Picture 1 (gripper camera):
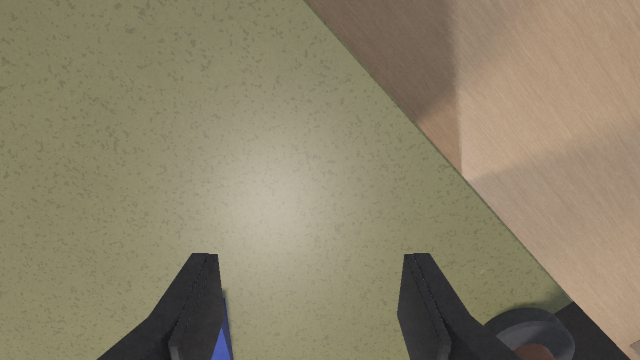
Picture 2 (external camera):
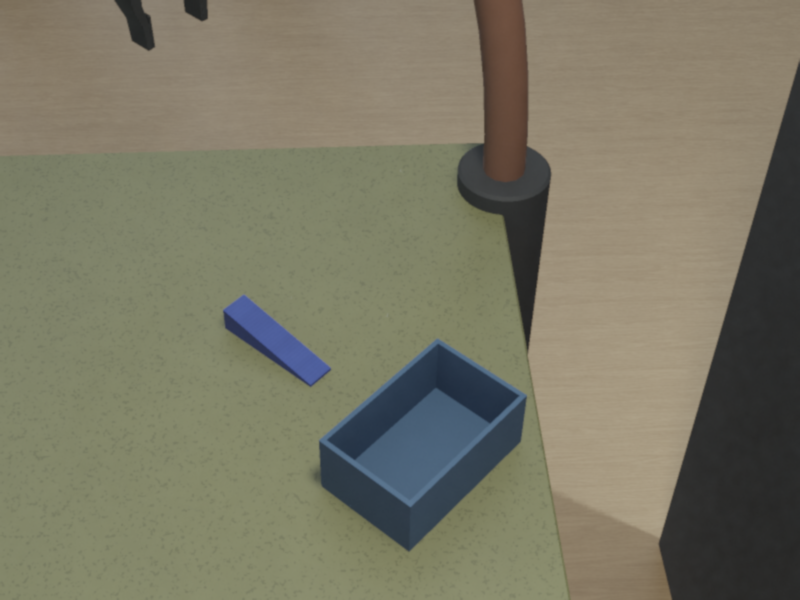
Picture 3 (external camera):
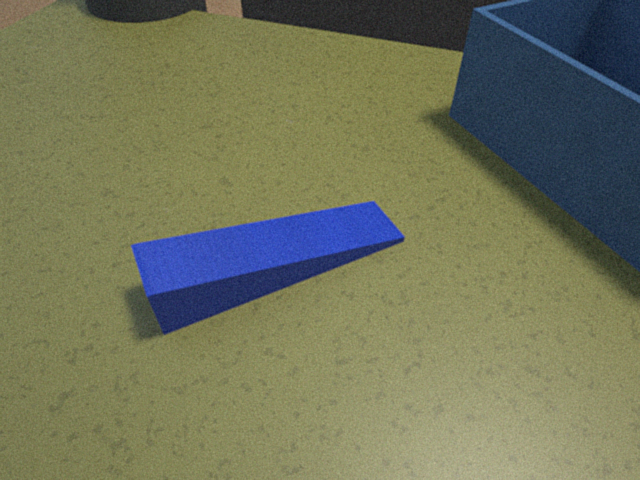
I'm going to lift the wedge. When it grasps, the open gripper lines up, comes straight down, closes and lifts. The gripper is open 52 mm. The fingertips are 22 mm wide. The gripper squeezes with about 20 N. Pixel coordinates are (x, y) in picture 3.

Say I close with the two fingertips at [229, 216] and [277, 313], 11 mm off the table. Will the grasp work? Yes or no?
Yes
